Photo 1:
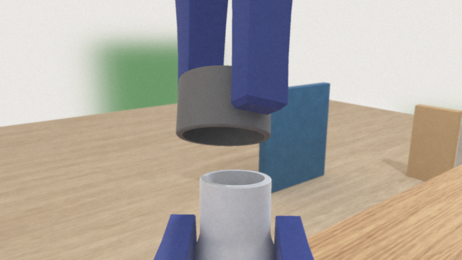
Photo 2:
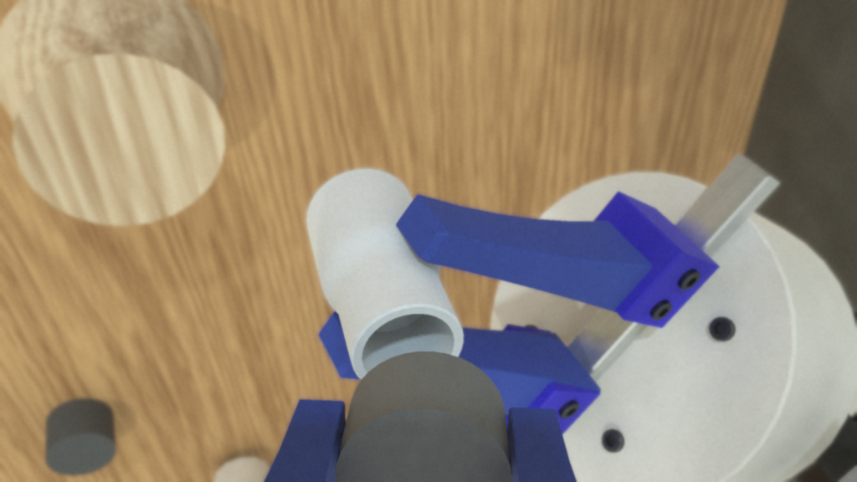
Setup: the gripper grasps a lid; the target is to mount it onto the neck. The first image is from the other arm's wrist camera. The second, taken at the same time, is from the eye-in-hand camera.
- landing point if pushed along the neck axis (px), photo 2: (409, 367)
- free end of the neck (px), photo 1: (235, 177)
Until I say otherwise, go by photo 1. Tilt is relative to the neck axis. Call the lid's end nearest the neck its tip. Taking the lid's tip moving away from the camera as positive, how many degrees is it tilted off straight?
-21.0°
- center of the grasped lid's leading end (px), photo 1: (223, 137)
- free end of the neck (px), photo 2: (408, 350)
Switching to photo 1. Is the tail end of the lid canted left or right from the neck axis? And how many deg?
right, 1.2°
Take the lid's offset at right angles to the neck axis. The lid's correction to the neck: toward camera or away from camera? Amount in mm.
Away from camera, 1.9 mm.
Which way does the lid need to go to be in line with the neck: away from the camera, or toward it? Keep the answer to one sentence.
It needs to go away from the camera.
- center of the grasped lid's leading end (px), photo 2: (427, 417)
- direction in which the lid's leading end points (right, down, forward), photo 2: [0.03, -0.39, 0.92]
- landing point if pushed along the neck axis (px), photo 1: (223, 179)
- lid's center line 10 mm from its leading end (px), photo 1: (224, 93)
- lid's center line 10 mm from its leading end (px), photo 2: (424, 468)
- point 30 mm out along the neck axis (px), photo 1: (236, 41)
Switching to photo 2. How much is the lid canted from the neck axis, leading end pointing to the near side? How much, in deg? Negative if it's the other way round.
-16.3
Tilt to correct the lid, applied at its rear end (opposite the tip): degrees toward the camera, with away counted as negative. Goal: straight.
-16.3°
